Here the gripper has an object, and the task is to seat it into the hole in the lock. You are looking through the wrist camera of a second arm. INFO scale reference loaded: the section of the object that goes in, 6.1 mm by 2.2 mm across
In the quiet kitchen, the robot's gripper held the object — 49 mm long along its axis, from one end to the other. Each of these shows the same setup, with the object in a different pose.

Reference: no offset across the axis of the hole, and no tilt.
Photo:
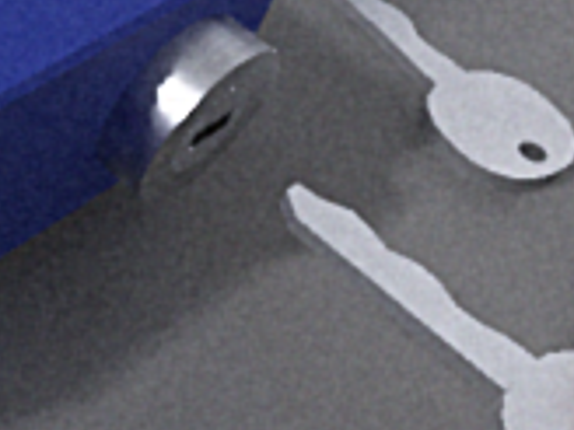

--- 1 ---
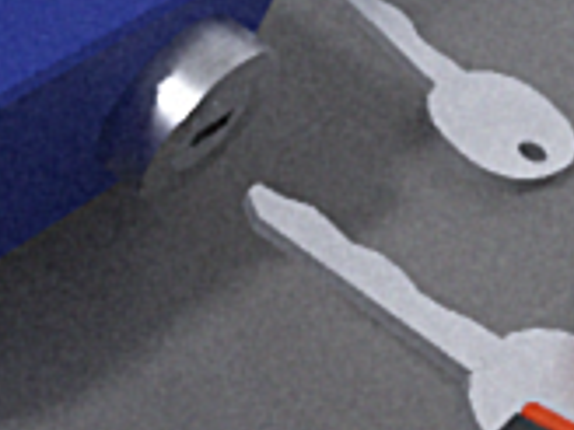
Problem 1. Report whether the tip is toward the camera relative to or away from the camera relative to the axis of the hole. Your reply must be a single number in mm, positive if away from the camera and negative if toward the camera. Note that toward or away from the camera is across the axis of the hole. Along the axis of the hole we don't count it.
1
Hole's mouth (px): (210, 129)
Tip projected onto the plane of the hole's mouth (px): (196, 149)

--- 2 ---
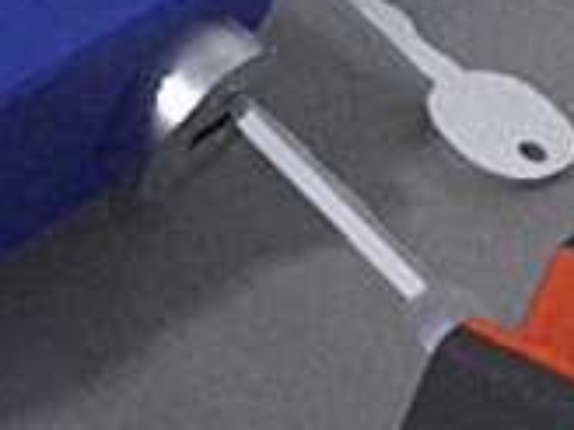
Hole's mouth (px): (210, 129)
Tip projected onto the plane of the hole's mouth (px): (235, 100)

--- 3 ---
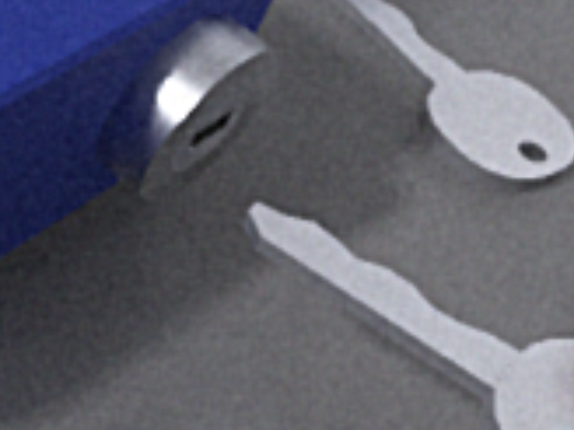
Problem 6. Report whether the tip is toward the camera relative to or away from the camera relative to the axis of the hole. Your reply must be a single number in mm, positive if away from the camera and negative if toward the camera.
-3
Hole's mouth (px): (210, 129)
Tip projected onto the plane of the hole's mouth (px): (178, 151)

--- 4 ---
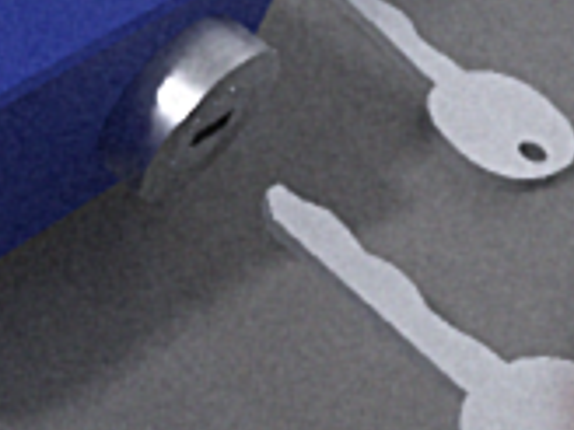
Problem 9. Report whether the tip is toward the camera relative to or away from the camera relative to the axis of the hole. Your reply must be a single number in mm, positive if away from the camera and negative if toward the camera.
0
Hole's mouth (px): (210, 129)
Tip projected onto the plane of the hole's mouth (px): (203, 138)

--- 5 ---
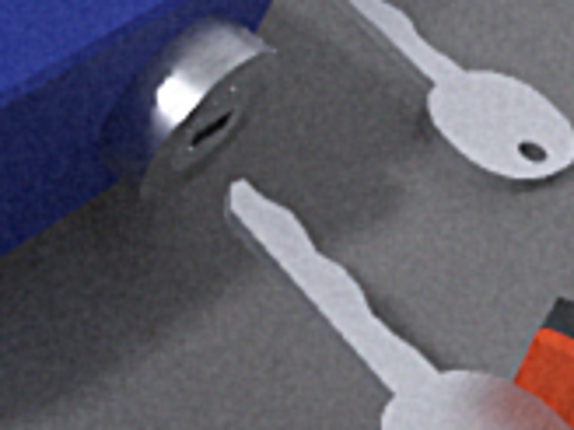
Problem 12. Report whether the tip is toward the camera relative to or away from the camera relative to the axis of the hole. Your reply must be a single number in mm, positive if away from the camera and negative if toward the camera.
0
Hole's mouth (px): (210, 129)
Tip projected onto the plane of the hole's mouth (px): (189, 151)

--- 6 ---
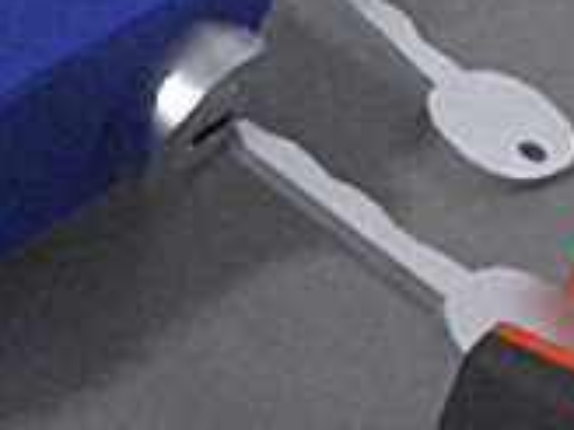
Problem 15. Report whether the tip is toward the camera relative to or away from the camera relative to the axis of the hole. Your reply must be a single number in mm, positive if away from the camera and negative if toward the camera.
3
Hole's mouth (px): (210, 129)
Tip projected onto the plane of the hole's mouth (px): (227, 121)

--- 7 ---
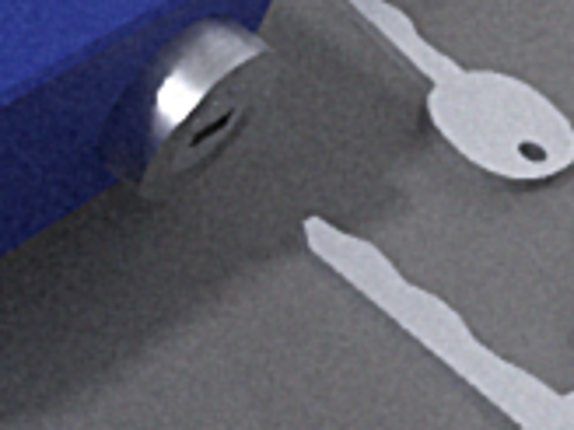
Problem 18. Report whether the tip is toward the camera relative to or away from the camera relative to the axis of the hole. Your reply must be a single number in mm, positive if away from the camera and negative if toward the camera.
-1
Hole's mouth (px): (210, 129)
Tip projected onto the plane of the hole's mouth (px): (199, 137)
